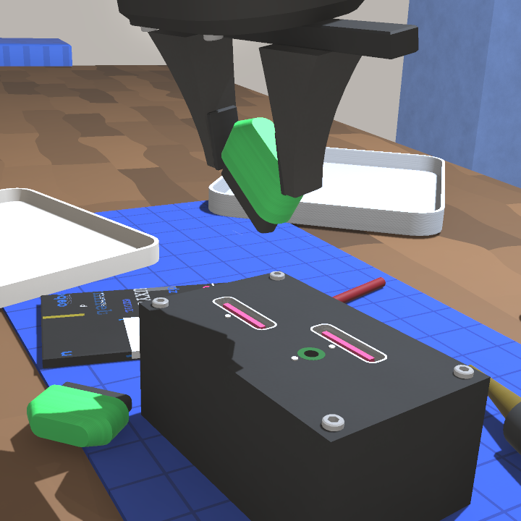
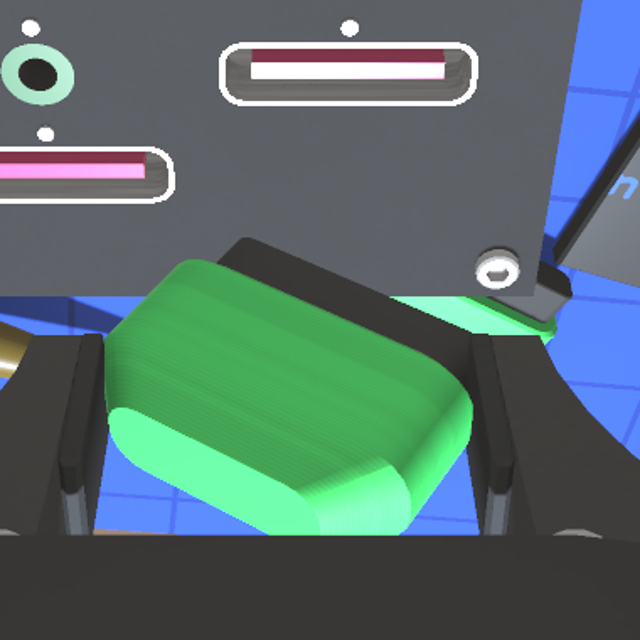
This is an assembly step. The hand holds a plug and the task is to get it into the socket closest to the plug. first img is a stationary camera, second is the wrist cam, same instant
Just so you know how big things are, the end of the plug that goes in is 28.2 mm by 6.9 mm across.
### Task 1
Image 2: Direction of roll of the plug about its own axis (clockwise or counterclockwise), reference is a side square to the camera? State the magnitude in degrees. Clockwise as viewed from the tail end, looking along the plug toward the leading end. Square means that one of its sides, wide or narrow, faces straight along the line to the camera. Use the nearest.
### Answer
26° counterclockwise
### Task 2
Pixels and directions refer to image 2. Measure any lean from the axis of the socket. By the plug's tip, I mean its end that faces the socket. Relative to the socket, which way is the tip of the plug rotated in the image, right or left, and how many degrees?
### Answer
Right, 32 degrees
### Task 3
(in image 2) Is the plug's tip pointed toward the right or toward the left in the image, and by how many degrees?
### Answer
Toward the right, 32°
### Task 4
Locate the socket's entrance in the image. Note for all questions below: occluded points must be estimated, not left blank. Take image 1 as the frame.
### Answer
(243, 312)
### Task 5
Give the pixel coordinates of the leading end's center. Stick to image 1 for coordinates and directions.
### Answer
(247, 201)
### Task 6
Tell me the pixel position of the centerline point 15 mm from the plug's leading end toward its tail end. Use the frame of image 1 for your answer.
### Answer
(263, 167)
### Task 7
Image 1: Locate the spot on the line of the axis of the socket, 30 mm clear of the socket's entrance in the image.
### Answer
(246, 228)
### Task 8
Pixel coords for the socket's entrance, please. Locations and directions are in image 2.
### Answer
(348, 74)
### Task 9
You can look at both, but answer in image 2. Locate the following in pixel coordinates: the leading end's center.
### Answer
(357, 306)
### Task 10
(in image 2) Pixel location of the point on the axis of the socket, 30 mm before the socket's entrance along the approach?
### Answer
(356, 244)
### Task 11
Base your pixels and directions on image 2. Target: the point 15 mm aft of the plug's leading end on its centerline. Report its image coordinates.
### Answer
(275, 403)
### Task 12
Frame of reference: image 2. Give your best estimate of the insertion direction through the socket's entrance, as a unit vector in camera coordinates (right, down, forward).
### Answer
[0.00, -0.73, 0.69]
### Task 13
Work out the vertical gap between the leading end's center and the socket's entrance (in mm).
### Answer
39.4
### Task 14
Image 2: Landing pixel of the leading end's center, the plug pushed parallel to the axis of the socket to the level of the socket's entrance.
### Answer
(346, 73)
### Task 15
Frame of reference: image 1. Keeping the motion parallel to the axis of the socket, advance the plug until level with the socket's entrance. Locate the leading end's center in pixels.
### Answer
(243, 312)
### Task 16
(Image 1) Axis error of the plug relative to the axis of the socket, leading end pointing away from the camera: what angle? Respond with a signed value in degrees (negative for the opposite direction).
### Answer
+27
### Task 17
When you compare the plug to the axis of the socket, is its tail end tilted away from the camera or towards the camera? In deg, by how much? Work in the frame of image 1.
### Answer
27° towards
